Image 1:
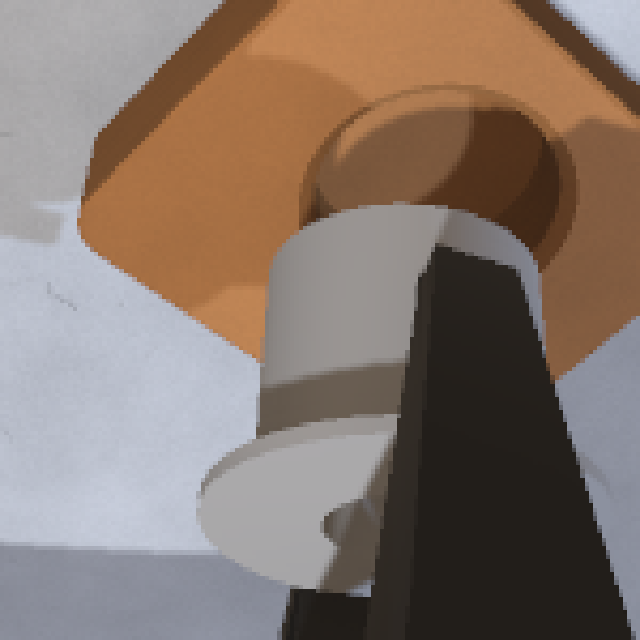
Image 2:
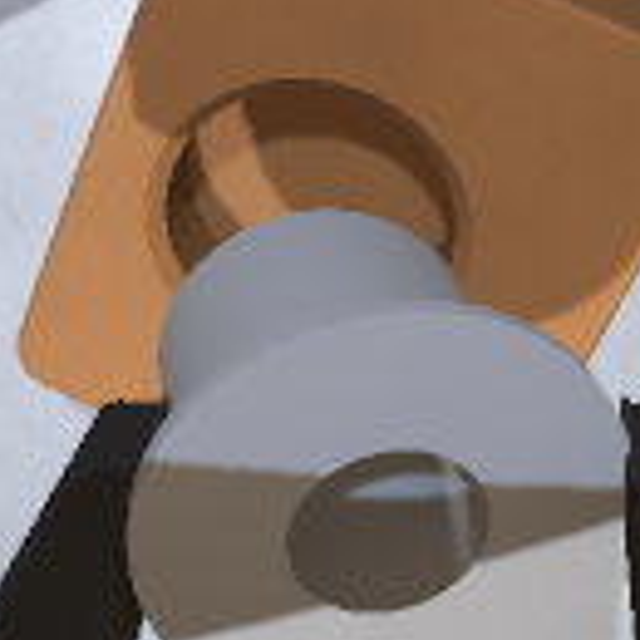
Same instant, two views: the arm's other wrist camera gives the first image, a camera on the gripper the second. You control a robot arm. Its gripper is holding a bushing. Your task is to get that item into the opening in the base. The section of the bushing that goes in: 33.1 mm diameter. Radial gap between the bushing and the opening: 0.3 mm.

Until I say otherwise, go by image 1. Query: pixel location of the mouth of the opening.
(439,208)
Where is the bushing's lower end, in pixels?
(403,287)
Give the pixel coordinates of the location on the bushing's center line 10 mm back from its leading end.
(404,357)
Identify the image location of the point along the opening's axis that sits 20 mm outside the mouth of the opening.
(460,301)
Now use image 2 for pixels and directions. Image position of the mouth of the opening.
(306,233)
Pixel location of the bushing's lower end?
(315,352)
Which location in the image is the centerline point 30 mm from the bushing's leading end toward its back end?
(384,521)
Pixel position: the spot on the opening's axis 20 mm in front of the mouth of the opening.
(281,322)
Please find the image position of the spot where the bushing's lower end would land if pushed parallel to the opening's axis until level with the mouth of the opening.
(332,278)
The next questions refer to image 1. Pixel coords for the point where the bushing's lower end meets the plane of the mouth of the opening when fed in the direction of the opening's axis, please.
(391,213)
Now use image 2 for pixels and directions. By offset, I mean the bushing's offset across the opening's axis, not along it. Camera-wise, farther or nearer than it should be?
Farther
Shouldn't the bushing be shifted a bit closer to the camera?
Yes
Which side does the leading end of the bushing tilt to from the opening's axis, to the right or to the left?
left
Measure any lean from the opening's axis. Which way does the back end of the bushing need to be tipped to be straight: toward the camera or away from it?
The back end needs to be tipped away from the camera.
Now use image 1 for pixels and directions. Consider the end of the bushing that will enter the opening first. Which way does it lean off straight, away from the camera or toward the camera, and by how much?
Toward the camera, 16°
